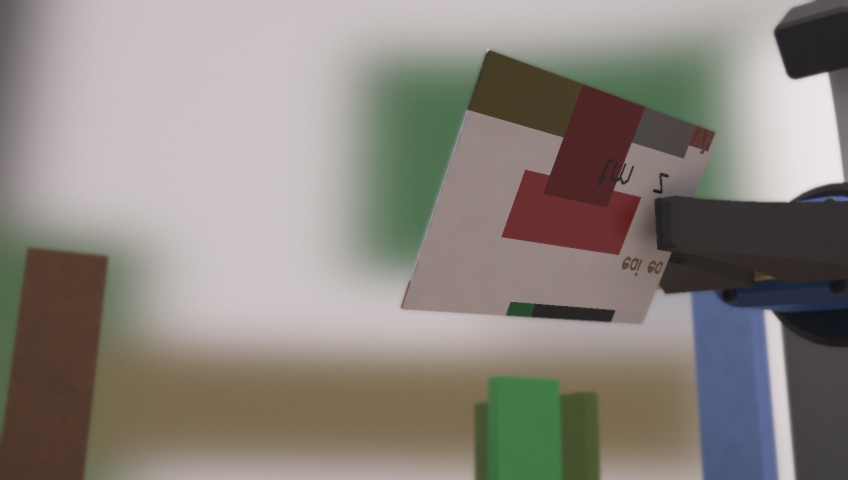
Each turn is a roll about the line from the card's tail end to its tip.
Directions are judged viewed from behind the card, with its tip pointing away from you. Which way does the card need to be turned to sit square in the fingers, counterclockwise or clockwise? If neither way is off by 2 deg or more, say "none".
clockwise
